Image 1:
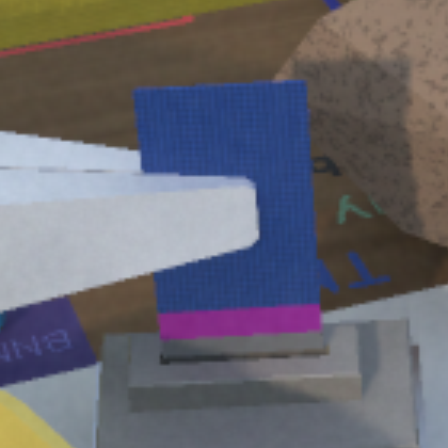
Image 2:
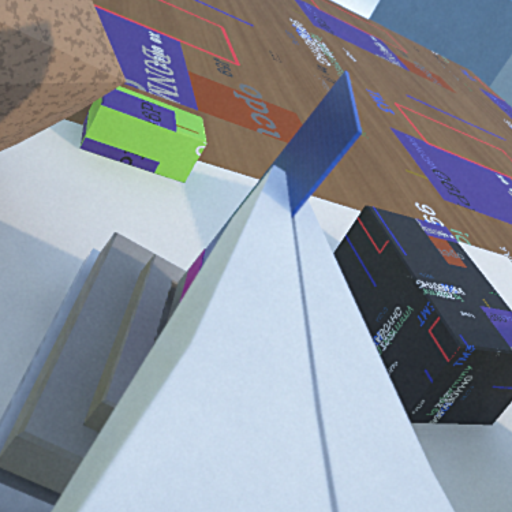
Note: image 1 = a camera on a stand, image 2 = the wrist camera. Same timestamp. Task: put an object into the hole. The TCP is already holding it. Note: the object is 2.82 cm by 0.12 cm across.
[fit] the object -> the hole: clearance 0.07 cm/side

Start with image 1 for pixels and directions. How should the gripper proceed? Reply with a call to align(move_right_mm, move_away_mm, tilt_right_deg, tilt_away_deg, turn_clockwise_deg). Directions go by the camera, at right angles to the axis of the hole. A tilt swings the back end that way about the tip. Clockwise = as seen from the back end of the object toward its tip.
align(0.1, 0.1, 0, 0, 0)
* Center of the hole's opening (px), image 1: [244, 354]
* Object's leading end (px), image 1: [243, 350]
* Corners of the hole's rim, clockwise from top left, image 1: [160, 353], [327, 345], [328, 354], [159, 363]
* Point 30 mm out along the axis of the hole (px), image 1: [233, 219]
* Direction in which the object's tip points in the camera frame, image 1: [0.02, 0.79, 0.61]
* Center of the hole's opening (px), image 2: [165, 331]
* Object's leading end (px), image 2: [168, 329]
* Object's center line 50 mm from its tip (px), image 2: [327, 129]
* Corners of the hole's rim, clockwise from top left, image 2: [173, 280], [183, 286], [155, 394], [141, 388]
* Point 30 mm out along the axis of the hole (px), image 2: [255, 217]
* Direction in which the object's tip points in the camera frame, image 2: [-0.60, 0.76, 0.26]
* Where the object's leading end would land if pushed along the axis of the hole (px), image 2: [165, 332]
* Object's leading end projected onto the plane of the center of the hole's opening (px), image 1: [243, 354]
